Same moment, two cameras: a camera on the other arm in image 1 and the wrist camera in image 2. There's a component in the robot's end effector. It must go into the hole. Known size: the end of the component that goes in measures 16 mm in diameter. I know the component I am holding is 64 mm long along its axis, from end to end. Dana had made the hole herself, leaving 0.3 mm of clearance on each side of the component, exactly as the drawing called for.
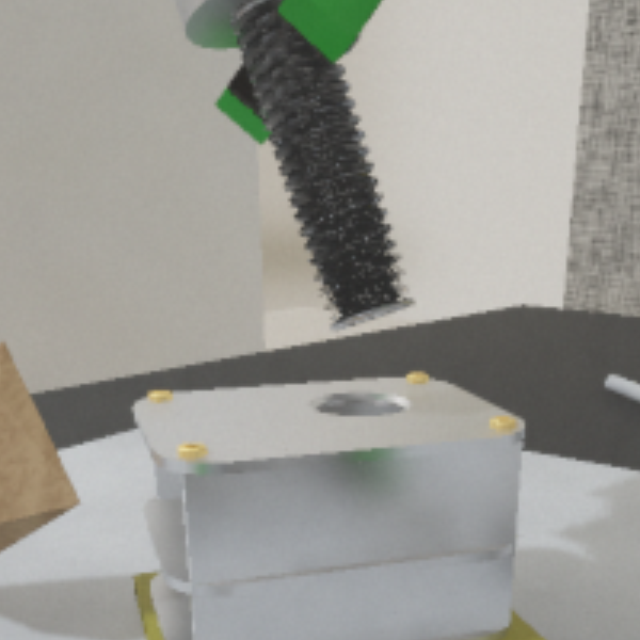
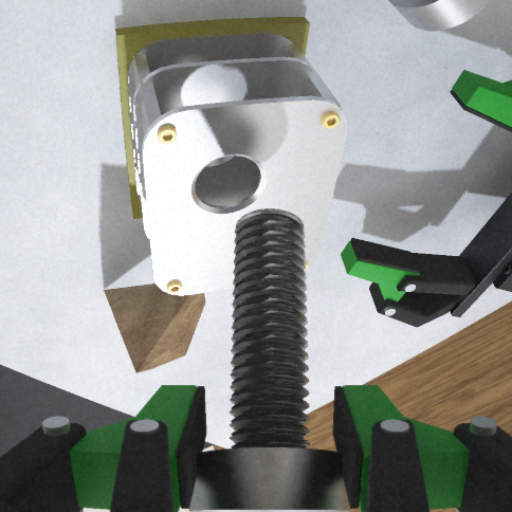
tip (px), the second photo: x=269, y=226
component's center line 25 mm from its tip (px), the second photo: x=269, y=330
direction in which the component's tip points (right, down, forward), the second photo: [0.00, -0.93, 0.38]
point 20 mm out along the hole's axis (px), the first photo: x=360, y=291

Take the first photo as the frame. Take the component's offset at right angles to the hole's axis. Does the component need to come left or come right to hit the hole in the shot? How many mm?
Left, 2 mm

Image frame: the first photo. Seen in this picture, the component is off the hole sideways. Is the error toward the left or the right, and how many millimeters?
Toward the right, 2 mm
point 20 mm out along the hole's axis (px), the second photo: x=250, y=243

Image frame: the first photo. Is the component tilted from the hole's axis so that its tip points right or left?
right

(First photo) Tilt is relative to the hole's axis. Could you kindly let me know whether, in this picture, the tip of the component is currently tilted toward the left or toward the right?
The tip is tilted toward the right.
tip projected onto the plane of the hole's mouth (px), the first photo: x=372, y=410
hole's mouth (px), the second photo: x=229, y=185
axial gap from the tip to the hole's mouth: 16 mm

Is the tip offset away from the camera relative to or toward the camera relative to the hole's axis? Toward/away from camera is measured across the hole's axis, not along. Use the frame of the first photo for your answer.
toward

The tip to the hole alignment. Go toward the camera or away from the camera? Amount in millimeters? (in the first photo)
5 mm away
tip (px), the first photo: x=373, y=318
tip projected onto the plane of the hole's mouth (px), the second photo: x=251, y=181
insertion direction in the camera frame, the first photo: [0.00, 0.93, 0.38]
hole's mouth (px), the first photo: x=360, y=403
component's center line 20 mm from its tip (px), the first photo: x=336, y=202

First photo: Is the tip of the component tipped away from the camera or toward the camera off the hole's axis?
toward

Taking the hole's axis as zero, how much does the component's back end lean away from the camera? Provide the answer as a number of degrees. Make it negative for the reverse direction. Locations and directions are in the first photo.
10
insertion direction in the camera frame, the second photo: [-0.28, -0.79, 0.55]

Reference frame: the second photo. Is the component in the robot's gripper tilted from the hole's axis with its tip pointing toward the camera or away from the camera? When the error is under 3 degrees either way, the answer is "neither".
toward
